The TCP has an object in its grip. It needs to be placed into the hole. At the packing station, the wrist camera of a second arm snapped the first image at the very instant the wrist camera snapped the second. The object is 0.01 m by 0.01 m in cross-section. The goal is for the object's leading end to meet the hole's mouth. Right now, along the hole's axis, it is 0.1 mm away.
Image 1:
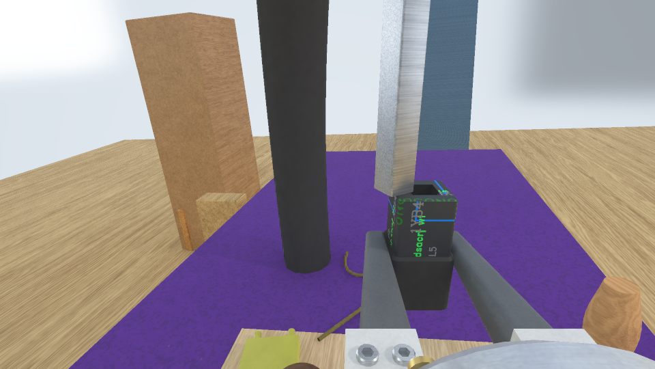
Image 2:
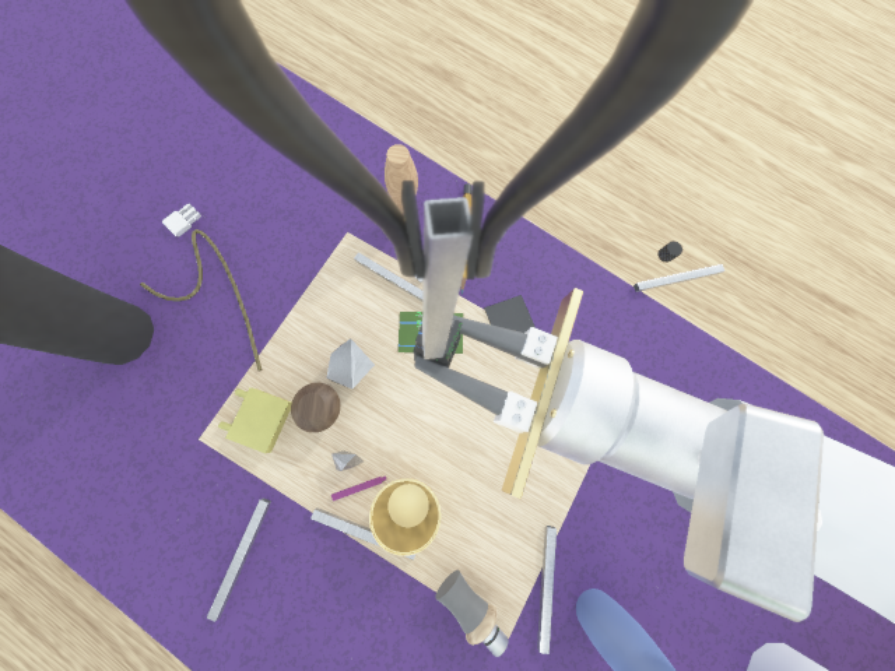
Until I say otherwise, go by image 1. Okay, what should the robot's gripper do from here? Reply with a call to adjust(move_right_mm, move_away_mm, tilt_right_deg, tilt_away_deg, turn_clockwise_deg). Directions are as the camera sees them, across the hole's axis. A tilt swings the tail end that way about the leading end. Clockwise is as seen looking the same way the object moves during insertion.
adjust(9.7, 2.8, 0, 0, 29)
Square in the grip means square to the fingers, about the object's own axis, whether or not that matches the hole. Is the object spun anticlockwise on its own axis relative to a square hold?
yes
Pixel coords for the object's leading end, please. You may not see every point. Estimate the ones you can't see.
(393, 189)
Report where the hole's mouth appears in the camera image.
(421, 189)
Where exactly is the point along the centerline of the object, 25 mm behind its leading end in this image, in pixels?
(398, 117)
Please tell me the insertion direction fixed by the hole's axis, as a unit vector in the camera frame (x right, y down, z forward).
[0.00, 0.94, 0.35]
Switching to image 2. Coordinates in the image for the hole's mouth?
(439, 331)
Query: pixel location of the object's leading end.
(432, 349)
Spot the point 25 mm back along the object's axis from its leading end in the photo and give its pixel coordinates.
(434, 334)
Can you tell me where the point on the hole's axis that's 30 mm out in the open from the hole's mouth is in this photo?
(442, 311)
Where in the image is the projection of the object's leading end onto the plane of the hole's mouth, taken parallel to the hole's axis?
(432, 349)
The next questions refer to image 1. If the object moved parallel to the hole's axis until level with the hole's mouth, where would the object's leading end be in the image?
(393, 189)
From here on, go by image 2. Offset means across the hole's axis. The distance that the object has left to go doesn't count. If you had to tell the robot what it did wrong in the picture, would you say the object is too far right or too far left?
I'd say it's too far left.
